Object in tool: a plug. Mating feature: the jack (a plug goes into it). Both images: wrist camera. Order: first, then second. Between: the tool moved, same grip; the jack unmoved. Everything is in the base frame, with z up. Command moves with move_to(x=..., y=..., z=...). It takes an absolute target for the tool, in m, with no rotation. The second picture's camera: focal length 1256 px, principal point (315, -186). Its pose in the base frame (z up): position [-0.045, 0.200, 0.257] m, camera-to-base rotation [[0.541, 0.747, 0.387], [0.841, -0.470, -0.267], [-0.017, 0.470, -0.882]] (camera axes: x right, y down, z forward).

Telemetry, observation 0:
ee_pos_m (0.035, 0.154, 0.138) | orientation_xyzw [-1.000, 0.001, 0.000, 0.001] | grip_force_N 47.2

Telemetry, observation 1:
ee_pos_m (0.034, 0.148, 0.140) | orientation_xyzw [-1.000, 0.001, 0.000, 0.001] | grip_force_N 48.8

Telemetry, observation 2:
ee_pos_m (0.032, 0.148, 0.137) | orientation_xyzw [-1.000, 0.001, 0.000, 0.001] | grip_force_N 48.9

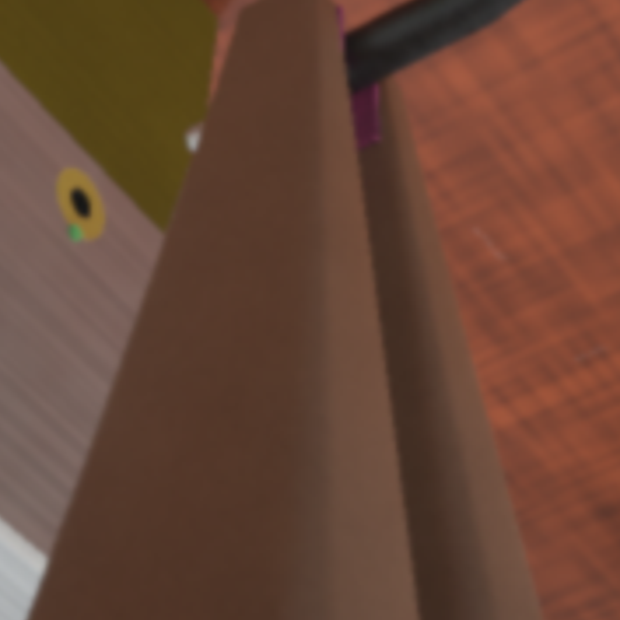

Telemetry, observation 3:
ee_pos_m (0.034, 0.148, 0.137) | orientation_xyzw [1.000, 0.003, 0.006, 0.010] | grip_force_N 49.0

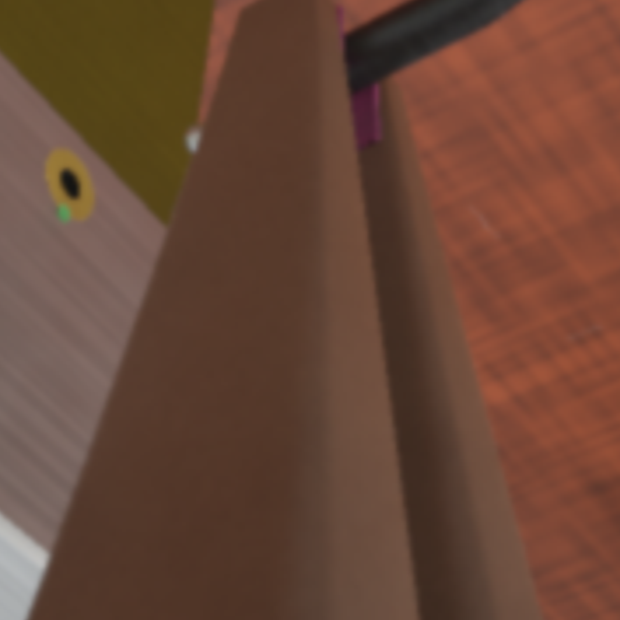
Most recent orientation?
[1.000, 0.003, 0.006, 0.010]
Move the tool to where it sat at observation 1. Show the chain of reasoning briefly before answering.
Now at (0.034, 0.148, 0.137)
Move by (0.000, 0.000, 0.003)
x: 0.034 + 0.000 = 0.034
y: 0.148 + 0.000 = 0.148
z: 0.137 + 0.003 = 0.140
So: move_to(x=0.034, y=0.148, z=0.140)
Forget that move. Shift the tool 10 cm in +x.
move_to(x=0.134, y=0.148, z=0.137)
